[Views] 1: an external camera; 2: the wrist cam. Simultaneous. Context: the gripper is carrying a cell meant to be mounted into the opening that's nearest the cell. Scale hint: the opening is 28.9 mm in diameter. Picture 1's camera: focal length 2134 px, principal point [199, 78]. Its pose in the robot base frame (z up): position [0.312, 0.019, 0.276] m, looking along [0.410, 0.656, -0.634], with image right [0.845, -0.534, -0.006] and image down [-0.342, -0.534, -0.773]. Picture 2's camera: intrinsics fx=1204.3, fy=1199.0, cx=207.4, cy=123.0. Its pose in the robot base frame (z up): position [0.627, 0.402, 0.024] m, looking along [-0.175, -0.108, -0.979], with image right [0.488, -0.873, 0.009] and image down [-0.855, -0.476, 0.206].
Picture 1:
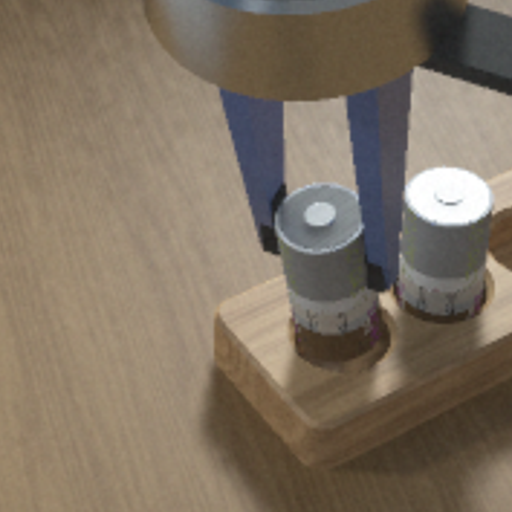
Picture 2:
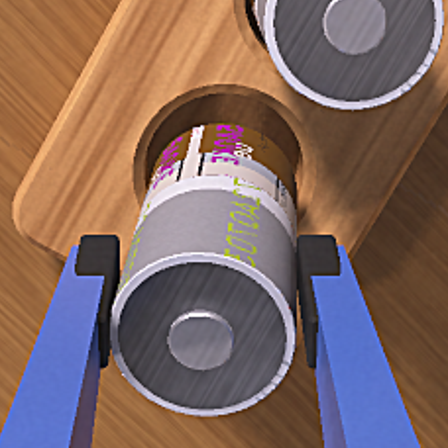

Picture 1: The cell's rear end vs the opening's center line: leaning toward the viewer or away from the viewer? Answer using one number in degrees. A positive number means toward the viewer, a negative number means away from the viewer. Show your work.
If it were straight, the cell would be seen about 44° from end-on
It's seen about 38° from end-on
Its rear end leans 44 - 38 = 6° toward the viewer, so its tip points away from the viewer
Final answer: 6
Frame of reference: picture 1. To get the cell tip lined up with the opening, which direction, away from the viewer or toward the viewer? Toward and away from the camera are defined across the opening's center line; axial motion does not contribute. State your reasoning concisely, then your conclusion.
Picture 1: tip at [339, 327], opening at [342, 331]
Picture 2: tip at [223, 191], opening at [224, 173]
Let g be the gap along the axis, d the offset away from picture 1's camera, and s the offset to the right in picture 1
s ≈ -1.1 mm
In picture 1 it looks 1.2 mm out along the axis: 0.69 g + 0.72 d = 1.2
In picture 2 it looks 3.1 mm out along the axis: 0.25 g - 0.92 d - 0.3 s = 3.1
Solving: g = 3.8 mm, d = -2.0 mm
Final answer: Away
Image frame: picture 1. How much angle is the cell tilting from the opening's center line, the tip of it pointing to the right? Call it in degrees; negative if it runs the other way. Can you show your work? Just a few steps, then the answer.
Tip at [339, 327]
50 mm back along its center line: [320, 217]
If it were straight, that would be at [345, 203]
The difference has a component of 24.2 px to the left
At about 3.58 px/mm, that's 24.2 / 3.58 = 6.8 mm
Its rear end leans asin(6.8 / 50) = 8° that way, so its tip points to the right
Final answer: 8
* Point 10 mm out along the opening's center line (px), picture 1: [343, 308]
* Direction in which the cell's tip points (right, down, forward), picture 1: [0.15, 0.70, 0.70]
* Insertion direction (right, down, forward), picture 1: [0.01, 0.77, 0.63]
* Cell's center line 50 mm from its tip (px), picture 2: [201, 337]
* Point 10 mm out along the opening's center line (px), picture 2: [225, 188]
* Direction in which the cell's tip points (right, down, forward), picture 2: [0.07, -0.35, 0.93]
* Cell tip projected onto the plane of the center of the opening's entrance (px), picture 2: [223, 185]
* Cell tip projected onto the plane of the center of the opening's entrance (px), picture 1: [338, 336]
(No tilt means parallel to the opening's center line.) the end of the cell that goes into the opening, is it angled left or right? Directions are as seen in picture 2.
right
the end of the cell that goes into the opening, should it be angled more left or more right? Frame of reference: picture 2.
left
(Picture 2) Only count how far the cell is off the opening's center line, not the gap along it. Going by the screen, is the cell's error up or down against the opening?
The error is down on the screen.
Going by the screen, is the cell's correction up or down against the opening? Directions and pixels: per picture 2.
The correction is up on the screen.
